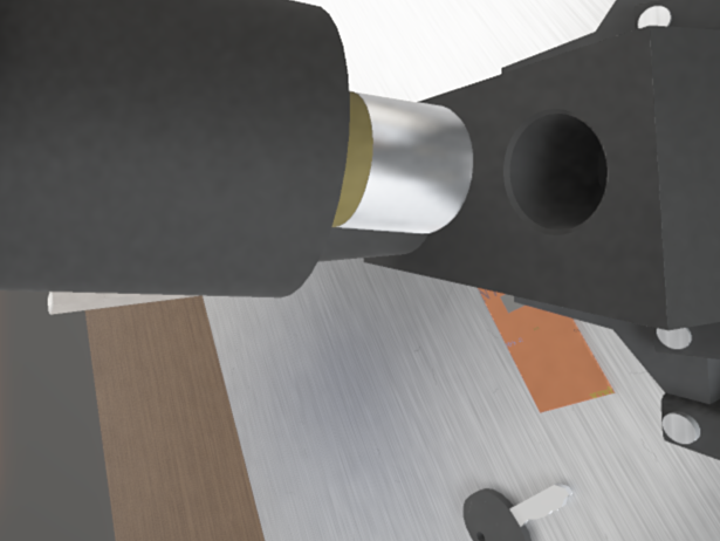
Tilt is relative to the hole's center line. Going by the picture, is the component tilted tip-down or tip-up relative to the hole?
tip-down
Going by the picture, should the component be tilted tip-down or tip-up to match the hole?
tip-up
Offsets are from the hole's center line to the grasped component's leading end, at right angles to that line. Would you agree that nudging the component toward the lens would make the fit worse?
Yes
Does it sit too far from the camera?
No.
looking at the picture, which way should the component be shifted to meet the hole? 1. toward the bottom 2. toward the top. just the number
1
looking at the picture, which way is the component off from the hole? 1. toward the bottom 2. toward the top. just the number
2
